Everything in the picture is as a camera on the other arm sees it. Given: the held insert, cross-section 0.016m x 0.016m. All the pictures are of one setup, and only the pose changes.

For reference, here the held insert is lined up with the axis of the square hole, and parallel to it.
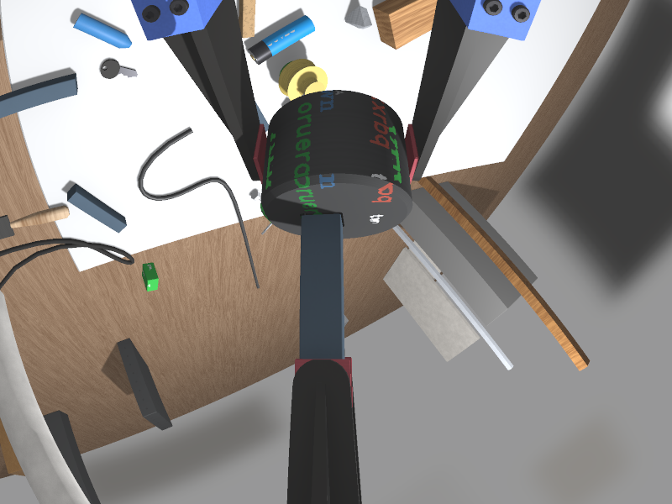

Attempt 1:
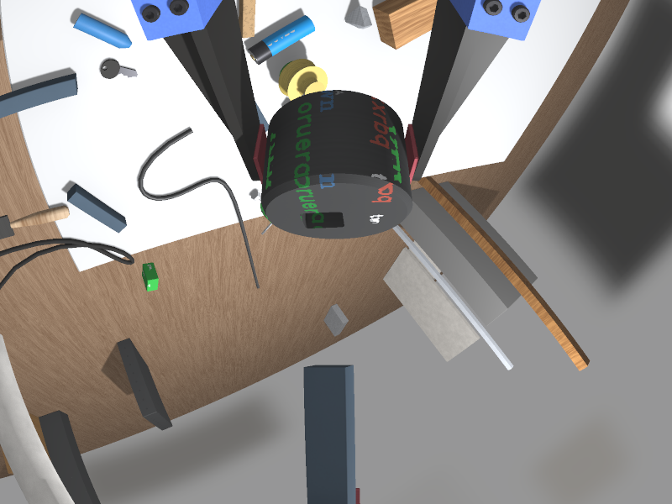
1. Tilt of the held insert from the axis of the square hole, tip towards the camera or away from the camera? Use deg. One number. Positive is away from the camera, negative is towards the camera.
0
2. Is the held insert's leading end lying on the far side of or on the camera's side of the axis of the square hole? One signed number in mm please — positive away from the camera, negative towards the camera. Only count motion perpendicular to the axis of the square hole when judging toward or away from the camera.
-1.1
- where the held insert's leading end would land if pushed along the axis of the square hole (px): [328, 219]

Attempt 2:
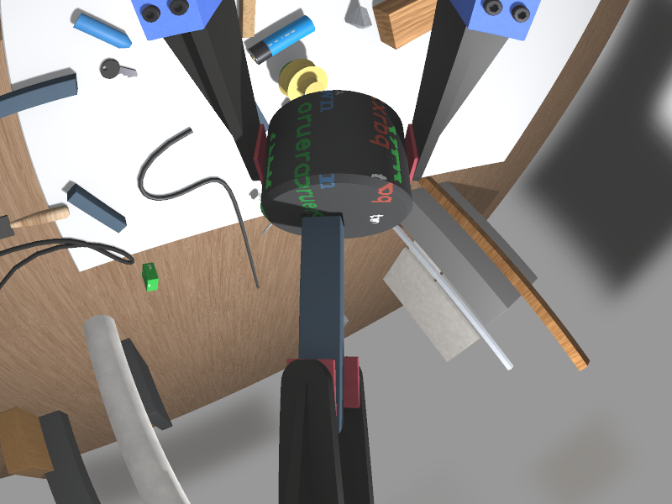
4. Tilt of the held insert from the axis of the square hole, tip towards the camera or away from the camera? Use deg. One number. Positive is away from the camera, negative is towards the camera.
-2
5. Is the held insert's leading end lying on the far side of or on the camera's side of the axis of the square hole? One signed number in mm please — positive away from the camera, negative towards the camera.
1.6
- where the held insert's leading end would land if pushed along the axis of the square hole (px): [323, 222]

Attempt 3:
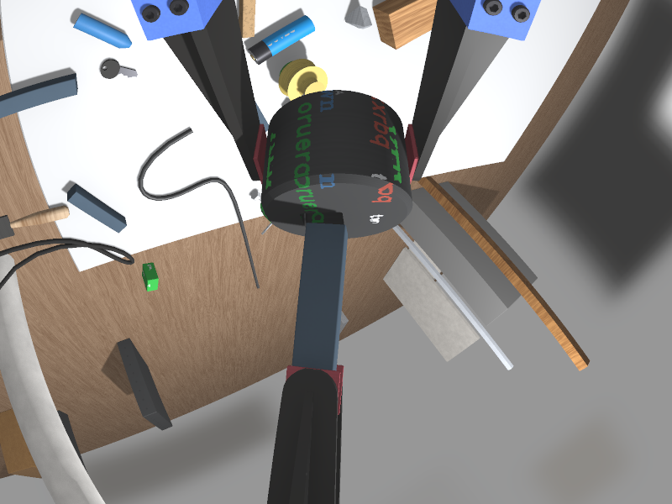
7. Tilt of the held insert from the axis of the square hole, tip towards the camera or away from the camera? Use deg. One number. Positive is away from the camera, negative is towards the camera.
-4
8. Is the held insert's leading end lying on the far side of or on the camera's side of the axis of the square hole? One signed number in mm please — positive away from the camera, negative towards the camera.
-0.2
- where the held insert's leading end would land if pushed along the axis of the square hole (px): [327, 220]
